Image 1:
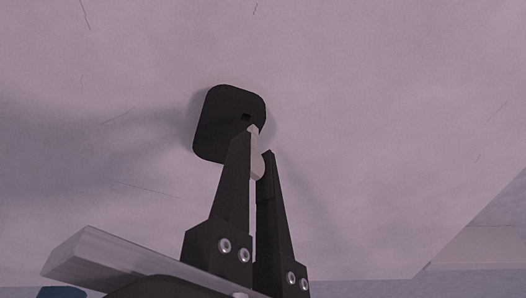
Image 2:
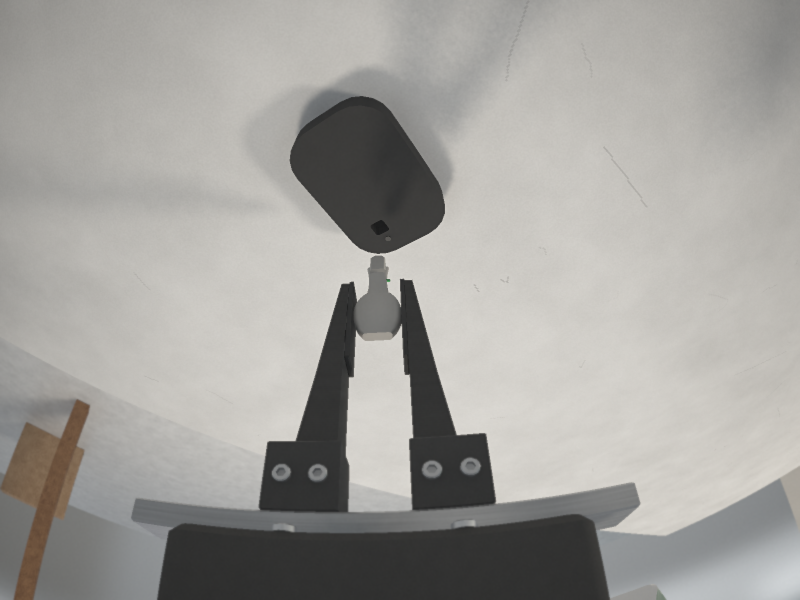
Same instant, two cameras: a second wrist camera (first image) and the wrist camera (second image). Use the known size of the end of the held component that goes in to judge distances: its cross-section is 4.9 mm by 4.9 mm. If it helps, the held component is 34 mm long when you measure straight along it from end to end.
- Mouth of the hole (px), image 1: (245, 117)
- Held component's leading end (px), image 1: (252, 126)
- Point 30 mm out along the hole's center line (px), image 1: (244, 154)
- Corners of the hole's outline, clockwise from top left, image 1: (243, 112), (251, 115), (248, 122), (240, 119)
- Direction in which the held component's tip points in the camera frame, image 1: [-0.03, -0.70, 0.72]
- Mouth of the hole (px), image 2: (379, 227)
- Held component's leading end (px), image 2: (378, 258)
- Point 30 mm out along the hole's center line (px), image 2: (378, 285)
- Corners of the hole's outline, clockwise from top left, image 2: (369, 225), (381, 219), (390, 229), (377, 236)
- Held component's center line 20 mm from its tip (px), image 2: (377, 300)
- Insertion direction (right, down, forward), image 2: [-0.03, -0.70, 0.72]
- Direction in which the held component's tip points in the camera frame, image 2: [-0.03, -0.70, 0.72]
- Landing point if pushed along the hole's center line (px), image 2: (378, 238)
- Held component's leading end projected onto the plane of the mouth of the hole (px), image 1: (253, 113)

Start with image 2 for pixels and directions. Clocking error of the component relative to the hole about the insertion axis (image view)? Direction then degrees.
CW 29 deg

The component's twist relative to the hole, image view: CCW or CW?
CW

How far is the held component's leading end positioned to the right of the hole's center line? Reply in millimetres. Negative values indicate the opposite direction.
-0.3

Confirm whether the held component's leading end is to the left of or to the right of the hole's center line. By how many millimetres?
0.3 mm left

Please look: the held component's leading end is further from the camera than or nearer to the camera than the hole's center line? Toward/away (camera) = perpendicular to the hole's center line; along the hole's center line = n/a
Further

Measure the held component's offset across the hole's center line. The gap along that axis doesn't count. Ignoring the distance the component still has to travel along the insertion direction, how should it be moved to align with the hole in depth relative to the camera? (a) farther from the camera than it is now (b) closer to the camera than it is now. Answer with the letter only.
b

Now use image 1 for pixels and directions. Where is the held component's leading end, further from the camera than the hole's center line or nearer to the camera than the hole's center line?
Nearer

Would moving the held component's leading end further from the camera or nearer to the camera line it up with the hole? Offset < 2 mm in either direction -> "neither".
Further
